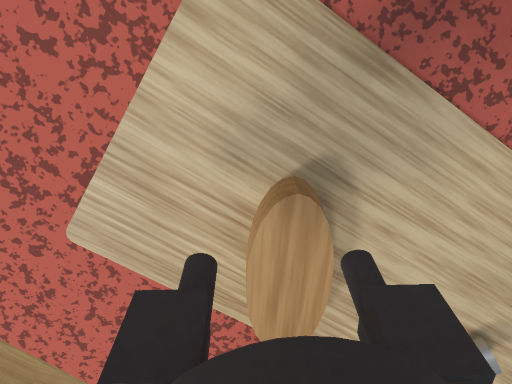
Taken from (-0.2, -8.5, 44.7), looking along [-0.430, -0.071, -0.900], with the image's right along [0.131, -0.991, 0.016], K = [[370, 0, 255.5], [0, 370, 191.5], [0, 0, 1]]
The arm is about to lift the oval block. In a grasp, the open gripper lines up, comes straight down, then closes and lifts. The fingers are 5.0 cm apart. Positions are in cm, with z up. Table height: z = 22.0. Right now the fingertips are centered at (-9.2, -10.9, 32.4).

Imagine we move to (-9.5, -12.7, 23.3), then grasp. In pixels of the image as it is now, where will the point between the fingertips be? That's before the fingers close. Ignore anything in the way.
(296, 182)

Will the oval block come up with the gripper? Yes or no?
No

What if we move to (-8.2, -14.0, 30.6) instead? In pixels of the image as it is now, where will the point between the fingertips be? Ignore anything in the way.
(348, 228)

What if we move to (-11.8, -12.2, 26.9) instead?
(288, 243)

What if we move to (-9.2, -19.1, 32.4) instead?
(470, 282)

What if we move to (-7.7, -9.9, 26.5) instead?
(257, 170)
